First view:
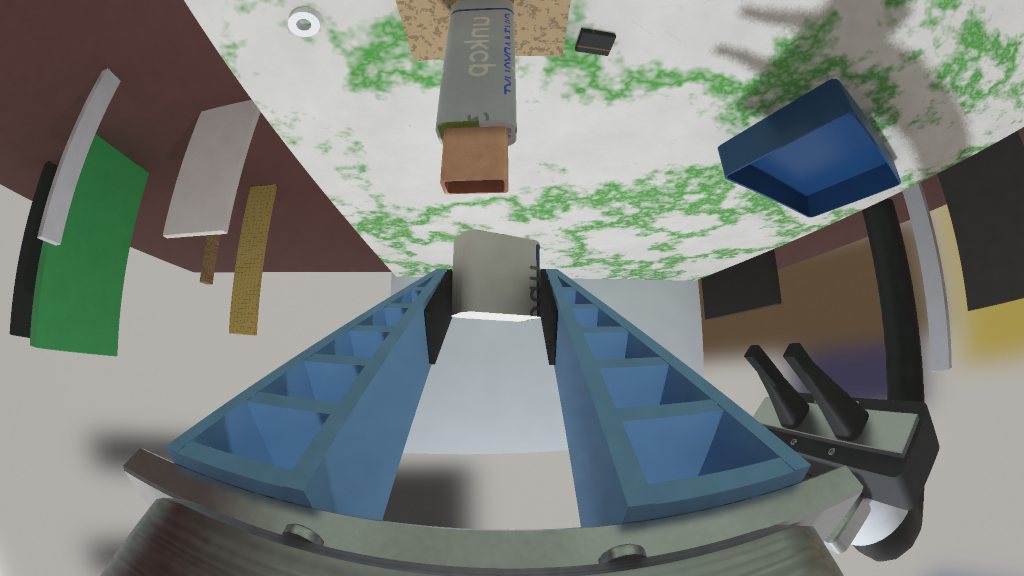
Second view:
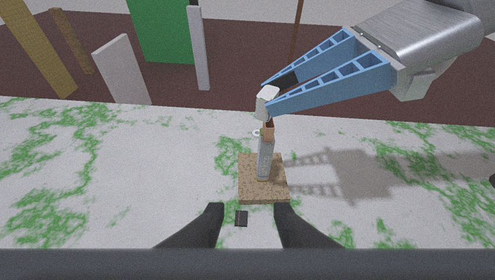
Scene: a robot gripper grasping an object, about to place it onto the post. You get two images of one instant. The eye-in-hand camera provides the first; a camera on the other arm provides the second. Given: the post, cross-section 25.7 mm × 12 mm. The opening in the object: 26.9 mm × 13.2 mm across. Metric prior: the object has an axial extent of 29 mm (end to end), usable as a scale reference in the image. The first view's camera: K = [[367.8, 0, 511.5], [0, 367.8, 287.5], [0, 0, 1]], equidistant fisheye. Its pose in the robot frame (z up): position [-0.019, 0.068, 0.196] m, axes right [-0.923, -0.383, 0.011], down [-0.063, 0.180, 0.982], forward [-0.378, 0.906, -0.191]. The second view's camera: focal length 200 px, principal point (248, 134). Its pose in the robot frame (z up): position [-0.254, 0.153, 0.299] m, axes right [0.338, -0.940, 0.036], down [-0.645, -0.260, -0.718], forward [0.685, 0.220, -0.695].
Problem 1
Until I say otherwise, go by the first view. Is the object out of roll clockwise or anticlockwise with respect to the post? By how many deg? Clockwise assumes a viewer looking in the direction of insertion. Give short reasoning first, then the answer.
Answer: Across its leading end, its midline runs from (458, 235) to (532, 247)
Matched to the post, that would run from (456, 242) to (538, 241)
So it's rolled about 28° clockwise
So: Clockwise, 28°

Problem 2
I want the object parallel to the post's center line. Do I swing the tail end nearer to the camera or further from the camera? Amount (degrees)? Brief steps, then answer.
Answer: Leading end at (497, 241)
20 mm back along its center line: (496, 292)
If it were straight, that would be at (497, 292)
The difference has a component of 0.1 px nearer to the camera
At about 0.49 px/mm, that's 0.1 / 0.49 = 0.2 mm
Its tail end leans asin(0.2 / 20) = 1° that way, so its leading end points further from the camera
So: Further, 1°

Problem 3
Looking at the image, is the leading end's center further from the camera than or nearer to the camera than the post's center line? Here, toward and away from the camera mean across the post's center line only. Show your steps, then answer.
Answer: The first view: leading end at (497, 241), post at (474, 186)
The second view: leading end at (265, 113), post at (269, 121)
Let g be the gap along the axis, d the offset away from the first view's camera, and s the offset to the right in the first view
s ≈ 8.8 mm
In the first view it looks 20.9 mm out along the axis: 0.89 g + 0.45 d - 0.02 s = 20.9
In the second view it looks -5.6 mm across the axis (right is positive): -0.99 d + 0.14 s = -5.6
Solving: g = 20.2 mm, d = 6.9 mm
So: Further

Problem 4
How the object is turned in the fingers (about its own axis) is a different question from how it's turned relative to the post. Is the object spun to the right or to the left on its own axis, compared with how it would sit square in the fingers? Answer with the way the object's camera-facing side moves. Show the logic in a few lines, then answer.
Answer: Across its leading end, its midline runs from (458, 235) to (532, 247)
Square in the fingers, that would run from (456, 242) to (538, 241)
So it's rolled about 28° to the right
So: Right
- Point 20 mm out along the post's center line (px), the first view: (473, 235)
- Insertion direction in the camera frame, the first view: [-0.01, -0.98, 0.19]
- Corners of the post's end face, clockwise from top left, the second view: (263, 115), (272, 115), (275, 128), (265, 128)
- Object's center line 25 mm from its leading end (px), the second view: (267, 95)
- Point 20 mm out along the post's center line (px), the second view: (270, 109)
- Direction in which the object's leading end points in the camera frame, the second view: [-0.05, 0.73, 0.69]
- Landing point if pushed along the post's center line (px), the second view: (264, 126)
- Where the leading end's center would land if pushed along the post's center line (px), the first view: (497, 194)

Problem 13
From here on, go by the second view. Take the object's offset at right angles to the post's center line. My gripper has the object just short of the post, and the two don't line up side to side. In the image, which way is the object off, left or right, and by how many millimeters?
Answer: Left, 5.7 mm

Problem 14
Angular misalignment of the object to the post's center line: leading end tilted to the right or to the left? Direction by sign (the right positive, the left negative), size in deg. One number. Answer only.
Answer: -1
